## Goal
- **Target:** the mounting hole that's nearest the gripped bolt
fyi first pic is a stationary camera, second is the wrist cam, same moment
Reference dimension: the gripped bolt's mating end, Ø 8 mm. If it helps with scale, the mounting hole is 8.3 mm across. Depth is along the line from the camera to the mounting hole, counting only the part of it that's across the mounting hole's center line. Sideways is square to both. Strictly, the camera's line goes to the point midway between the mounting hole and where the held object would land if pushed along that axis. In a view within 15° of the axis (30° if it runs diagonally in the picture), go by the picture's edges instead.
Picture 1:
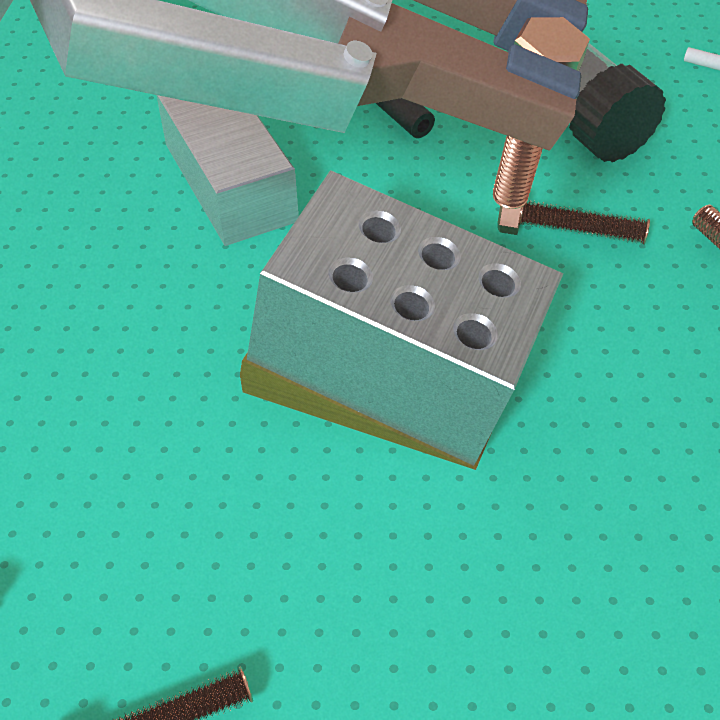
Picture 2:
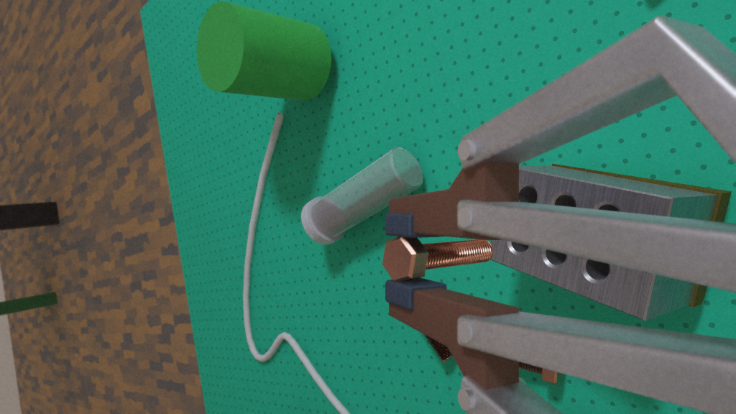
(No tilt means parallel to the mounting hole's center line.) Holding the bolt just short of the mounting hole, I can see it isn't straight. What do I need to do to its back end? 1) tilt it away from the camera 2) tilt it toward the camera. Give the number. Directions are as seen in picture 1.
1
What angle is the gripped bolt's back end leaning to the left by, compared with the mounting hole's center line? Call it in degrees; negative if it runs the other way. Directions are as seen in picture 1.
5
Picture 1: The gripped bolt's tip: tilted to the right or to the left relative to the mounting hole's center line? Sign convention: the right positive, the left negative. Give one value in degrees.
5
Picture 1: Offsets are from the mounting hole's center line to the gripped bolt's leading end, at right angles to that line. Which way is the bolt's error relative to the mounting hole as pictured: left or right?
Left
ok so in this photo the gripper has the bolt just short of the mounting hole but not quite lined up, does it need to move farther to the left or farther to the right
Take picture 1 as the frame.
farther to the right
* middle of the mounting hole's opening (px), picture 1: (499, 280)
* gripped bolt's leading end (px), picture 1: (509, 196)
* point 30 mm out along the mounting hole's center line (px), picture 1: (539, 192)
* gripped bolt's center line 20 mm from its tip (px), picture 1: (528, 128)
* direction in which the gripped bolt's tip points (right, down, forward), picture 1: [-0.07, 0.57, 0.82]
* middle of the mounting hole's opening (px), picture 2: (518, 242)
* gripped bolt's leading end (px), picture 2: (484, 250)
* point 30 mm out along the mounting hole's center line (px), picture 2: (464, 248)
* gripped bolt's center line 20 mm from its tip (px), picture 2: (447, 254)
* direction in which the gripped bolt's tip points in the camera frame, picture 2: [0.75, 0.00, 0.67]
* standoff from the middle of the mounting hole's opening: 26 mm
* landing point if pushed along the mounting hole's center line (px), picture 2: (530, 244)
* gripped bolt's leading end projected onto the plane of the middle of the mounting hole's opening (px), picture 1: (478, 272)
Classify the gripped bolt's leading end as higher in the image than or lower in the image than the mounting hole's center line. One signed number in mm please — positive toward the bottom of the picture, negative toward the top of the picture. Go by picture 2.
2
